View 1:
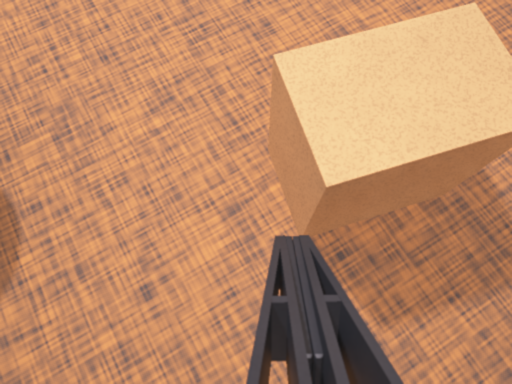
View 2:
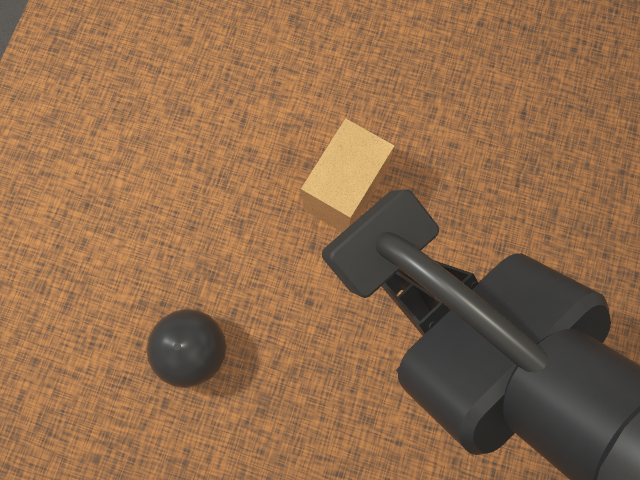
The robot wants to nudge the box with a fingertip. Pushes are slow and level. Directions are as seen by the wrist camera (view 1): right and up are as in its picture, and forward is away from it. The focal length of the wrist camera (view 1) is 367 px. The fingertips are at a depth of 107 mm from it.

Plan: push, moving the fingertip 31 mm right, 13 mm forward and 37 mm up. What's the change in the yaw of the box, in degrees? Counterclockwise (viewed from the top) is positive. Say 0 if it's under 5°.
0
